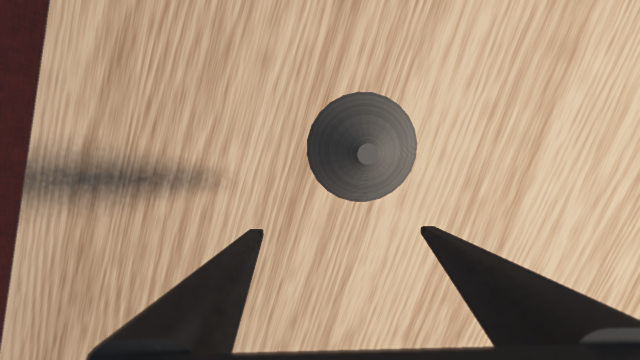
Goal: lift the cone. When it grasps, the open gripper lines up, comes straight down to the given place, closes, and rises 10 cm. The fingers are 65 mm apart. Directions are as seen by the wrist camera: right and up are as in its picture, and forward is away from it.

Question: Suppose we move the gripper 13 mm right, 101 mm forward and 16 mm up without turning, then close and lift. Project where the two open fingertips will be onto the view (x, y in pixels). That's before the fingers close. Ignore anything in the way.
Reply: (305, 188) and (399, 186)

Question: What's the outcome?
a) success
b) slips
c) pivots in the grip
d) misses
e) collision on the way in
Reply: b
